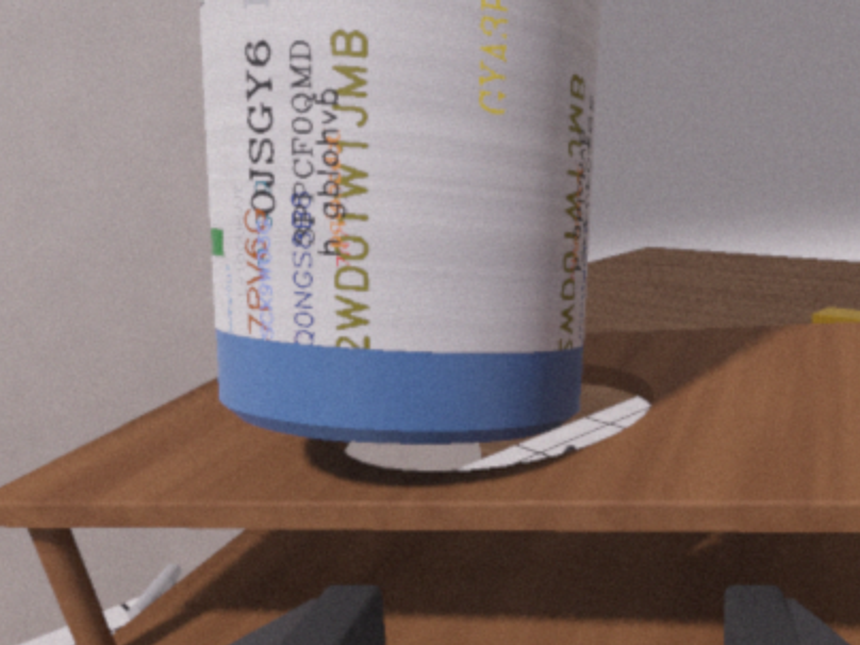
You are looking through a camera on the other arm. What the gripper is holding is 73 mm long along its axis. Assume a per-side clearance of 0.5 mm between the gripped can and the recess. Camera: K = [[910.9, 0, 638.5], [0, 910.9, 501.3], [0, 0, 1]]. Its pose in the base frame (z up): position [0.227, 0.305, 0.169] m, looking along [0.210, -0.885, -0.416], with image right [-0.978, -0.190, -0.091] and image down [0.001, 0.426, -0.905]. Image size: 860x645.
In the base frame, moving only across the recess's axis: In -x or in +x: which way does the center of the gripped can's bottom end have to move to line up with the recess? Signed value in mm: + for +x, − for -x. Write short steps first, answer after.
Move right ≈ 12.7 mm, along [-0.91, -0.42, 0.00]
Move away from the camera ≈ 11.8 mm, along [0.42, -0.91, 0.00]
x: 12.7 × -0.91 + 11.8 × 0.42 = -6.6 mm
Answer: -6.6
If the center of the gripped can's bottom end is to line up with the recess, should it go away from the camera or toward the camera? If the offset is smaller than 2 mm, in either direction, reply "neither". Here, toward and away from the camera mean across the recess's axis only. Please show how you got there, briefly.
Lower end at [408, 412], recess at [497, 408]
Gap along the axis ≈ 5.2 mm
Pushed straight in, it lands at [415, 448]
Its miss has a component of 25.7 px toward the camera
Scale that way ≈ 2.18 px/mm
Offset = 25.7 / 2.18 = 11.8 mm
Answer: away
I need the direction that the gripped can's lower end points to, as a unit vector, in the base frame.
[0.12, 0.20, -0.97]
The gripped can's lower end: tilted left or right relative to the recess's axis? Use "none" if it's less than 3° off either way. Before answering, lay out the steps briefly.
Lower end at [408, 412]
30 mm back along its center line: [408, 182]
If it were straight, that would be at [360, 183]
The difference has a component of 46.9 px right
At about 8.11 px/mm, that's 46.9 / 8.11 = 5.8 mm
Its back end leans asin(5.8 / 30) = 11° that way, so its lower end points left
Answer: left
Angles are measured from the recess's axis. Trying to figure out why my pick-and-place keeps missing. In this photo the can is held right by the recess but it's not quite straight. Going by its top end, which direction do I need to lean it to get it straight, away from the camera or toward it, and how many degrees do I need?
Toward the camera, 8°
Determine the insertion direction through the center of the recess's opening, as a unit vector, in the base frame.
[0.00, 0.00, -1.00]
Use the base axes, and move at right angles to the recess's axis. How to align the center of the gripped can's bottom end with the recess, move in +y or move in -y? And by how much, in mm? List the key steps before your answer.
Move right ≈ 12.7 mm, along [-0.91, -0.42, 0.00]
Move away from the camera ≈ 11.8 mm, along [0.42, -0.91, 0.00]
y: 12.7 × -0.42 + 11.8 × -0.91 = -16.1 mm
Answer: 16.1 mm -y
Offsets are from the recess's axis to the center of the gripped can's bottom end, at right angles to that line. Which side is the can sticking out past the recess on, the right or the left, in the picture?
left
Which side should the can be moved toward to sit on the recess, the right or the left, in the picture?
right
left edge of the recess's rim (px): [337, 434]
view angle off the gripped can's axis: 80°
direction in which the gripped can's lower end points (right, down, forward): [-0.07, 0.97, 0.25]
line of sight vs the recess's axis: 72°
